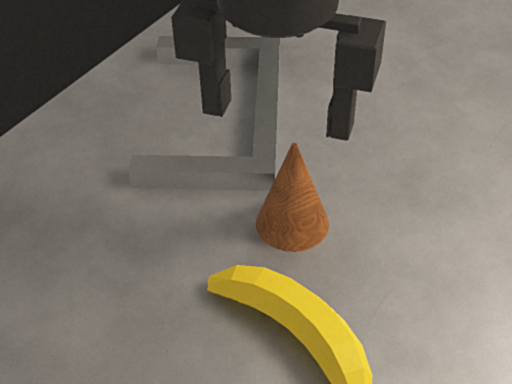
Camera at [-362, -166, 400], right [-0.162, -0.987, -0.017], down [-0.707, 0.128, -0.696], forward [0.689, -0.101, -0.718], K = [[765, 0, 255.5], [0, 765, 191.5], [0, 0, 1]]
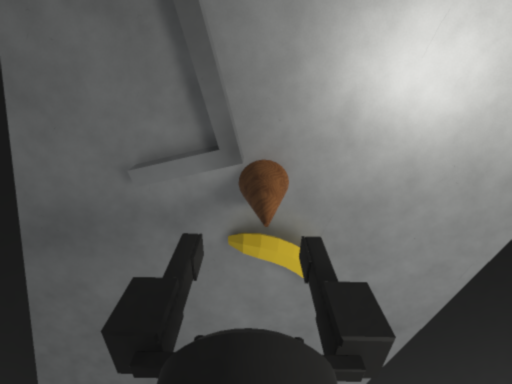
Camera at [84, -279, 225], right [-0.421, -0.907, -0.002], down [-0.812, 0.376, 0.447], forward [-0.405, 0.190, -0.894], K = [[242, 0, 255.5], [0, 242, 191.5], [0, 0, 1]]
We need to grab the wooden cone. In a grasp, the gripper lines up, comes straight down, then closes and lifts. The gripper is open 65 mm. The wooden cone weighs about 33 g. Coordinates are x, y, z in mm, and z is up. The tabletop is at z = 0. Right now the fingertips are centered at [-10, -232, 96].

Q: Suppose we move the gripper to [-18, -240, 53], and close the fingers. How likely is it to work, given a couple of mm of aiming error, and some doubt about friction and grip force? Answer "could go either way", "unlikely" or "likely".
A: likely

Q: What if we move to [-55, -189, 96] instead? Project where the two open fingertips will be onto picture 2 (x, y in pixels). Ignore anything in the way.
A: [184, 304] and [267, 306]

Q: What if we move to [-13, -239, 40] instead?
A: [224, 203] and [298, 205]
